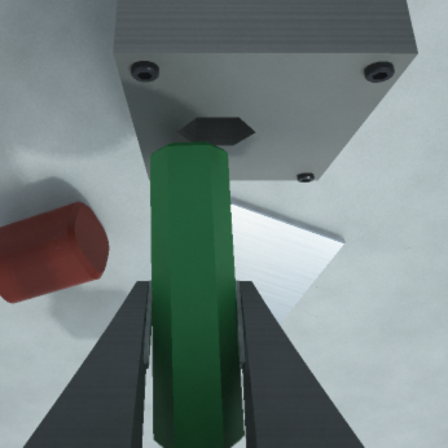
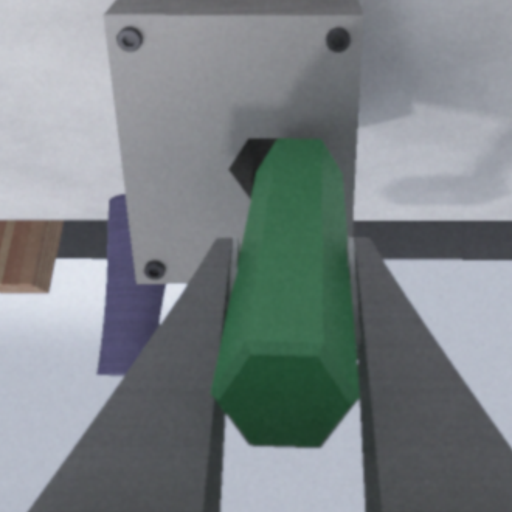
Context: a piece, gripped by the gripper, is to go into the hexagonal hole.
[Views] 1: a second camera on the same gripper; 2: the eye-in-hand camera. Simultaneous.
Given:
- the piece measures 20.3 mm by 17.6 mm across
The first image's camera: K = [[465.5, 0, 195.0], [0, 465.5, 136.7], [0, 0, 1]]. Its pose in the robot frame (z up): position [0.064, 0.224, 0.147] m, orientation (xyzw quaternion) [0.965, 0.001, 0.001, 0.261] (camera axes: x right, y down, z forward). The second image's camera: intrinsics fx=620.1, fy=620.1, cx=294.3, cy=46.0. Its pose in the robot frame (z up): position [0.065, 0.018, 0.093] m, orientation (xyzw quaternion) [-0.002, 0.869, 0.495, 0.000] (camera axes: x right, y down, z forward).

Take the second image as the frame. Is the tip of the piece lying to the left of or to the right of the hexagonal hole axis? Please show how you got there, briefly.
Tip at (299, 170), hexagonal hole at (270, 169)
Gap along the axis ≈ 4.0 mm
Pushed straight in, it lands at (299, 161)
Its miss has a component of 29.1 px to the right
Scale that way ≈ 4.08 px/mm
Offset = 29.1 / 4.08 = 7.1 mm
Final answer: Right
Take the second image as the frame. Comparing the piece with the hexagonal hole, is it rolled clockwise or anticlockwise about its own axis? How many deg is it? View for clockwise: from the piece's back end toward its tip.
0°
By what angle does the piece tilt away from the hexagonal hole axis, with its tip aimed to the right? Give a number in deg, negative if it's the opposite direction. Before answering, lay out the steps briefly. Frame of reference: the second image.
Tip at (299, 170)
50 mm back along its center line: (290, 314)
If it were straight, that would be at (301, 346)
The difference has a component of 12.9 px to the left
At about 6.16 px/mm, that's 12.9 / 6.16 = 2.1 mm
Its back end leans asin(2.1 / 50) = 2° that way, so its tip points to the right
Final answer: +2
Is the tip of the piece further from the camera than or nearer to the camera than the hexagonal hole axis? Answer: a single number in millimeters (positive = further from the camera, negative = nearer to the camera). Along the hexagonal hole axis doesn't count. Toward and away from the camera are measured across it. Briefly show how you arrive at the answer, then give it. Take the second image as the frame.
The second image: tip at (299, 170), hexagonal hole at (270, 169)
The first image: tip at (188, 150), hexagonal hole at (216, 132)
Let g be the gap along the axis, d the offset away from the second image's camera, and s the offset to the right in the second image
s ≈ 7.1 mm
In the second image it looks -0.1 mm out along the axis: 0.56 g + 0.83 d - 0.03 s = -0.1
In the first image it looks 4.5 mm out along the axis: 0.91 g - 0.4 d - 0.03 s = 4.5
Solving: g = 4.0 mm, d = -2.6 mm
Final answer: -2.6
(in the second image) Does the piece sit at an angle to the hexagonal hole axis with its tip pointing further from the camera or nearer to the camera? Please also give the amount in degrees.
Further, 7°
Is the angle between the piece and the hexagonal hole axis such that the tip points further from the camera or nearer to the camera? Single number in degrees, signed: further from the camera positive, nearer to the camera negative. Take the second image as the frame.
+7
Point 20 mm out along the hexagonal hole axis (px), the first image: (217, 207)
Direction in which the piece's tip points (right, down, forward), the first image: [-0.04, -0.96, 0.28]
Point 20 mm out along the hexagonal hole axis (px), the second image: (266, 222)
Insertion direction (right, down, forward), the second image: [0.00, -0.39, 0.92]
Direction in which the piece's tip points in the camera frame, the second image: [0.04, -0.27, 0.96]
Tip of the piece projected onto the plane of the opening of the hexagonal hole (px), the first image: (188, 136)
